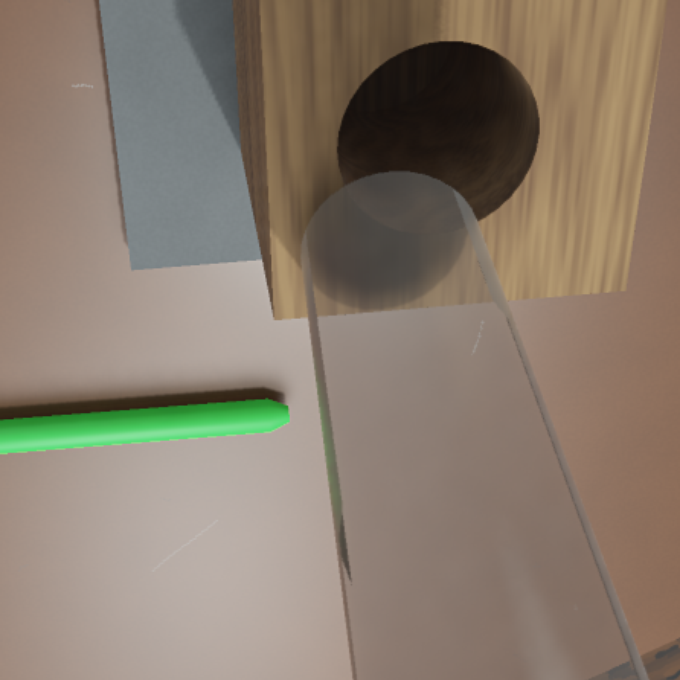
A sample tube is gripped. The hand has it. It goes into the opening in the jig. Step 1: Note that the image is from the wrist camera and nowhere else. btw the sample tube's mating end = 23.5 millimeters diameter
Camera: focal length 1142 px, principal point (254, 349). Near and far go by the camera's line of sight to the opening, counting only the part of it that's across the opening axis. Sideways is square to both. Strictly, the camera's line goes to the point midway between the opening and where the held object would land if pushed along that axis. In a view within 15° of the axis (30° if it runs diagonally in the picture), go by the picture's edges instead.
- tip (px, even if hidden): (389, 247)
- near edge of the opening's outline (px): (397, 54)
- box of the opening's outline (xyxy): [338, 41, 539, 234]
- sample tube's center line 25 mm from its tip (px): (417, 363)
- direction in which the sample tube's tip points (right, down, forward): [-0.03, -0.60, 0.80]
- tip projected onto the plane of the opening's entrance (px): (385, 239)
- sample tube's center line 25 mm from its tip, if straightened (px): (430, 347)

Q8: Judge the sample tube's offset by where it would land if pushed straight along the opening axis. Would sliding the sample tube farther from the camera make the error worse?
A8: Yes

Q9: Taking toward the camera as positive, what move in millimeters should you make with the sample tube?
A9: 9.2 mm

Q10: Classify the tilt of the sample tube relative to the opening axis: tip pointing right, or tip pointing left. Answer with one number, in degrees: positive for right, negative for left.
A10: 5

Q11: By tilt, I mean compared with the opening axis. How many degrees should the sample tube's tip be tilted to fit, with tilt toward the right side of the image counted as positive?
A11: -5°

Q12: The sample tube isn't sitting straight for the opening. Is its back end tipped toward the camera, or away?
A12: Away

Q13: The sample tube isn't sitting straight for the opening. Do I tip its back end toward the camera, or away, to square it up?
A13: Toward

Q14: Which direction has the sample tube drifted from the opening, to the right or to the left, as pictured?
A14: It has drifted to the left.

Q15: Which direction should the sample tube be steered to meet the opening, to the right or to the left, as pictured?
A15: It should be steered to the right.
